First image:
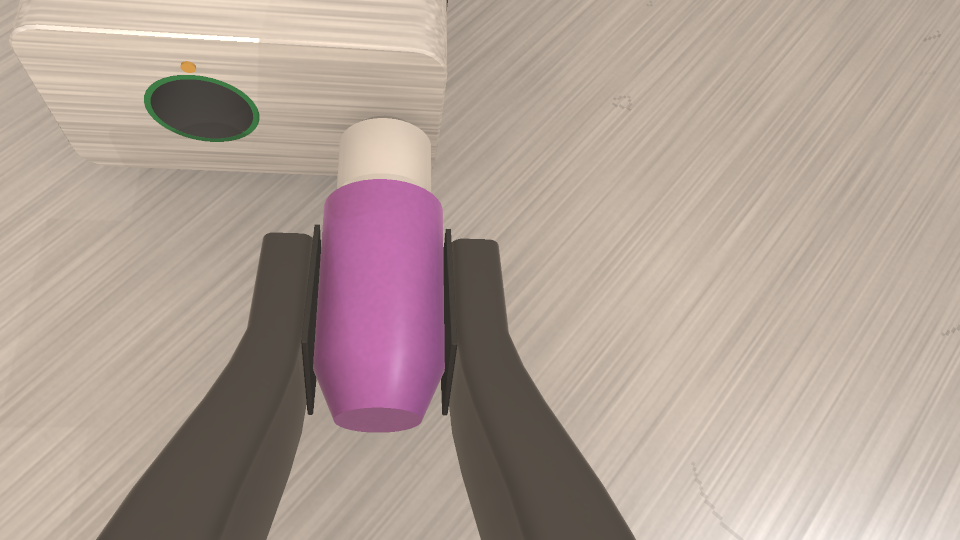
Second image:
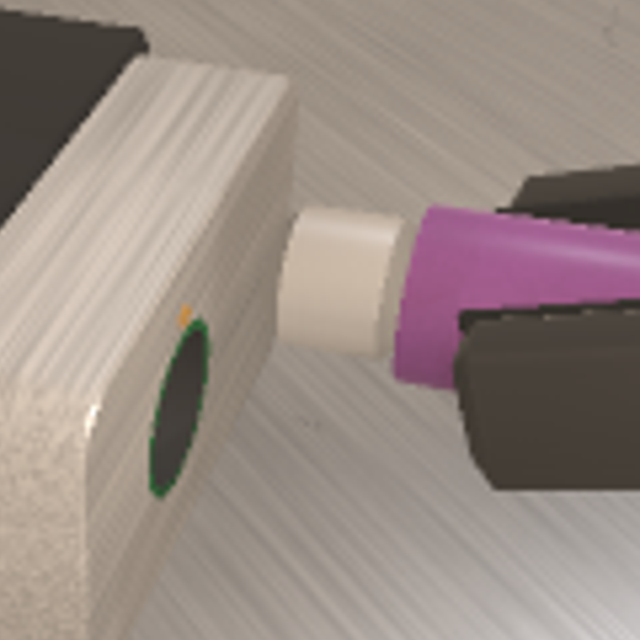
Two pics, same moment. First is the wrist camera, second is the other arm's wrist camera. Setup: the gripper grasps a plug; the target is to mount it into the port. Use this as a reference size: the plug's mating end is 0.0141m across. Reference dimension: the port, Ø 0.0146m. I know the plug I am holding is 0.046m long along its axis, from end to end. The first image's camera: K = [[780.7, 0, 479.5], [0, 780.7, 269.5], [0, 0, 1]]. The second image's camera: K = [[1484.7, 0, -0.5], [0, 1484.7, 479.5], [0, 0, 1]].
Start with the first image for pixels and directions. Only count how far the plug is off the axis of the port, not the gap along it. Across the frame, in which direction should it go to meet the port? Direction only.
left
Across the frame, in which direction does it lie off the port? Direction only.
right
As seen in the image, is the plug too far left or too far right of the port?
Too far right
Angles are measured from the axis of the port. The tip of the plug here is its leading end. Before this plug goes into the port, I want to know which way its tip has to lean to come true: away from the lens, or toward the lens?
Toward the lens
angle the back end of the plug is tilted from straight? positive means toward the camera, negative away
+2°
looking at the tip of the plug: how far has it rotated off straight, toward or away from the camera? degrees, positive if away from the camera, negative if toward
+2°
